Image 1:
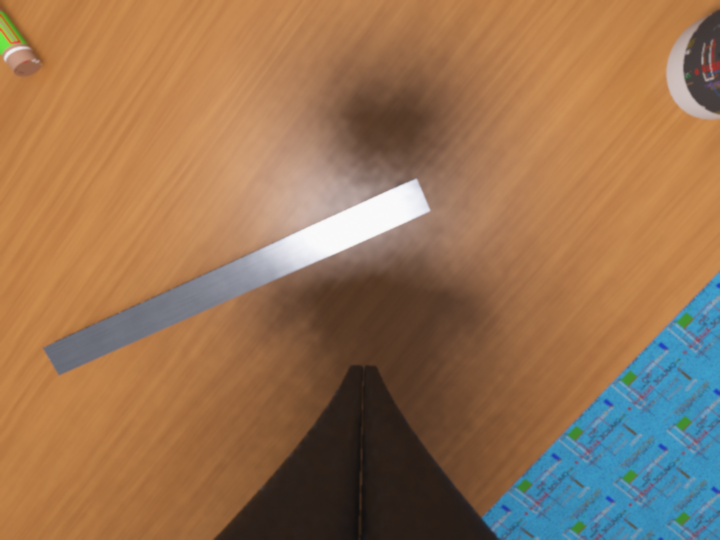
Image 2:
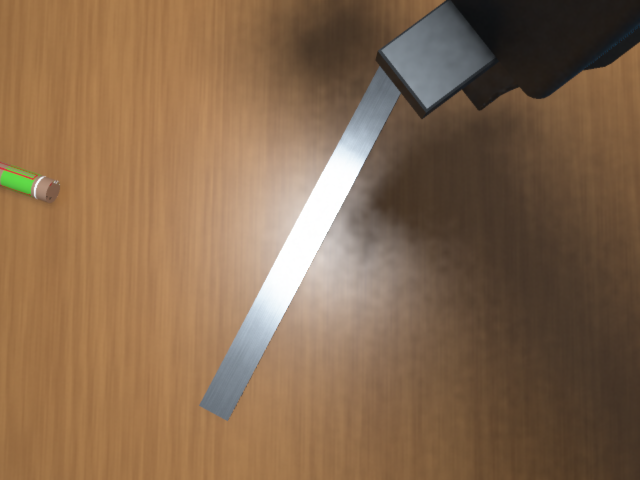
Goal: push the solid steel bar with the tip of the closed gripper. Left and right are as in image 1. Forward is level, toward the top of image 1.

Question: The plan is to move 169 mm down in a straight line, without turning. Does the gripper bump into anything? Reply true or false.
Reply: true
